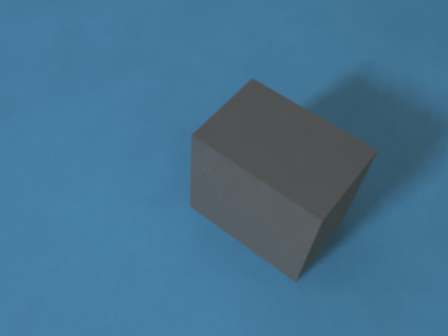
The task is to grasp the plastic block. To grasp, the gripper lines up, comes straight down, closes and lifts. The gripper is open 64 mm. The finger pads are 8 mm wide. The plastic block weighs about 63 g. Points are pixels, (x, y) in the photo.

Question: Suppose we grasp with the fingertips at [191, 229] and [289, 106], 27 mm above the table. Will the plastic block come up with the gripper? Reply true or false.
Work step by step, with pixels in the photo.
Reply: Way in: clear.
The fingers overlap it by 17 mm from their tips.
Width at the pads: 32 mm
Once gripped, the pads press on it head-on.
Weight: about 63 g
Center of mass: [274, 181], 11 mm horizontally from the middle of where it's gripped
The pads can hold that.
Answer: true
